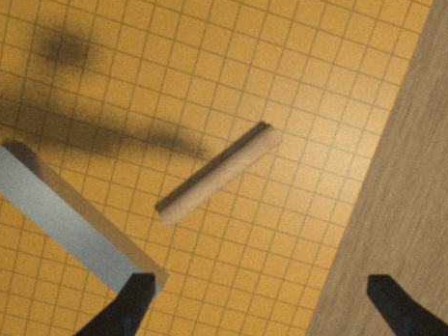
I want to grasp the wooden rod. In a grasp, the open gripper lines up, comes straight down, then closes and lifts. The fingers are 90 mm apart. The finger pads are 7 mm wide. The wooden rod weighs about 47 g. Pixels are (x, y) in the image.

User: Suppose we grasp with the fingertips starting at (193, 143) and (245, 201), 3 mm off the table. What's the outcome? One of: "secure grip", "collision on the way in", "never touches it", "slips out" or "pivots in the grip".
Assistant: secure grip
